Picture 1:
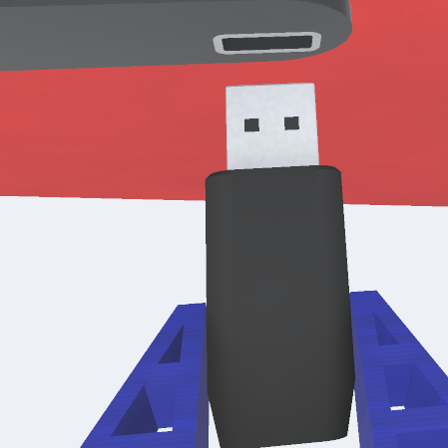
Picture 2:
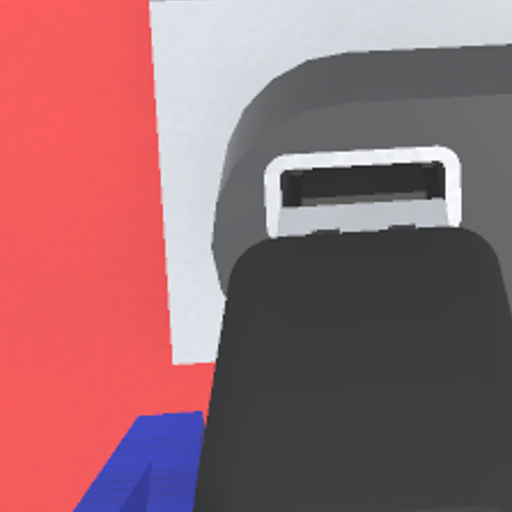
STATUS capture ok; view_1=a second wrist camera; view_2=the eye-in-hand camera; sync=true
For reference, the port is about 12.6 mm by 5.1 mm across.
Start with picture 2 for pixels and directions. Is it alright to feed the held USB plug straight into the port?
Yes. It's lined up and straight, so guide it straight in.
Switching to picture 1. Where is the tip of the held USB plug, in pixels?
(270, 88)
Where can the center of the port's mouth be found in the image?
(267, 43)
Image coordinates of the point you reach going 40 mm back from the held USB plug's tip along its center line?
(282, 403)
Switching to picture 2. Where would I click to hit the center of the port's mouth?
(363, 196)
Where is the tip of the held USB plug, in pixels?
(363, 231)
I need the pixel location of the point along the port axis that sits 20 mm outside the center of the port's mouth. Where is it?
(368, 312)
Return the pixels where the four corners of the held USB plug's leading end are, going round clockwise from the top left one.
(279, 207), (445, 197), (446, 255), (281, 265)
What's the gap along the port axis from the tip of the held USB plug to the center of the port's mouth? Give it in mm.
7 mm
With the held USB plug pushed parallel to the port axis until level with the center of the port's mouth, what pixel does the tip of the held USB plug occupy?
(362, 196)
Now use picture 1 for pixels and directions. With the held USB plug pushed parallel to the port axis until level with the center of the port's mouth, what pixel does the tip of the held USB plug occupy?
(268, 43)
